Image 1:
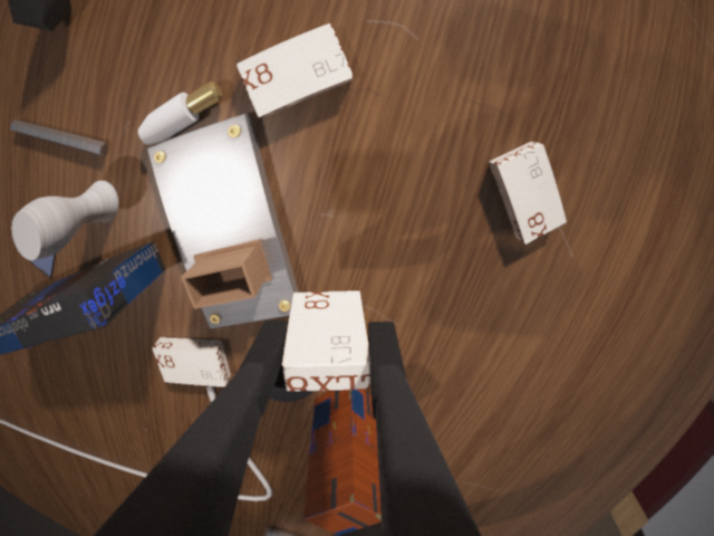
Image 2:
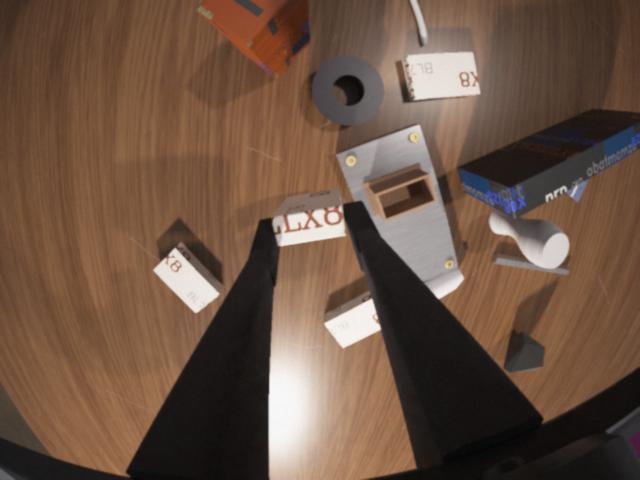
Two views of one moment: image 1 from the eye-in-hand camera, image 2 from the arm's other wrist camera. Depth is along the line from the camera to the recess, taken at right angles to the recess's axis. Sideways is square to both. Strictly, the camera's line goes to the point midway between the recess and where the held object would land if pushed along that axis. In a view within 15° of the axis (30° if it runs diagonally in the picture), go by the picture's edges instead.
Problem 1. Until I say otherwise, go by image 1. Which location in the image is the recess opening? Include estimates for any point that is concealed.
[217, 286]
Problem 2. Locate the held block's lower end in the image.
[327, 303]
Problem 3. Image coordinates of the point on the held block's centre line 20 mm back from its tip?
[327, 337]
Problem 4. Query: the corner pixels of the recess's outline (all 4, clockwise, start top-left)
[184, 279], [241, 266], [251, 295], [195, 305]
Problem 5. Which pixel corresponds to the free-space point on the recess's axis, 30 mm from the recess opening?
[186, 329]
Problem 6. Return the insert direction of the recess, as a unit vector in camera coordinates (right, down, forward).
[-0.02, -0.39, 0.92]
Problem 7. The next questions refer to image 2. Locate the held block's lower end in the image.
[315, 203]
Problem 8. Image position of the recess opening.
[407, 198]
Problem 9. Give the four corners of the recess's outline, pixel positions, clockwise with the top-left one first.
[378, 195], [427, 177], [434, 200], [386, 218]
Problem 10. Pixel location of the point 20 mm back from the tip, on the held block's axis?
[312, 213]
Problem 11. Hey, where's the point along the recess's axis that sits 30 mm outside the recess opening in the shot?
[428, 216]
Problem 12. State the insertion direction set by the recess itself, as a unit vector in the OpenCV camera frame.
[-0.02, -0.36, 0.93]
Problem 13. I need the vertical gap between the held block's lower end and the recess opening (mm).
2.6
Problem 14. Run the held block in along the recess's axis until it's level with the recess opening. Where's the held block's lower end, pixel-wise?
[315, 202]
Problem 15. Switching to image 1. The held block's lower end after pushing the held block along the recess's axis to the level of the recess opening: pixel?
[327, 300]
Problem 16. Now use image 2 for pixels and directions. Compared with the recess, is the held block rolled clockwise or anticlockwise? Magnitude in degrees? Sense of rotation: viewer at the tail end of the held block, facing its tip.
12 degrees clockwise
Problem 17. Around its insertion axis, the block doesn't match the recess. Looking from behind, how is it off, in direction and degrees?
Clockwise by 12°
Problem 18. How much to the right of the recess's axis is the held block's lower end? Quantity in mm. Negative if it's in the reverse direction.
-36.7
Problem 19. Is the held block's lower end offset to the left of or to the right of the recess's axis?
Left
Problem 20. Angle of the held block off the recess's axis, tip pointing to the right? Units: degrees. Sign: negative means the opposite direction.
1
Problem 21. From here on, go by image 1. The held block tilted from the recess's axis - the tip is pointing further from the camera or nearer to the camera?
Nearer
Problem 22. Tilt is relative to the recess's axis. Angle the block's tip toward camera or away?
away
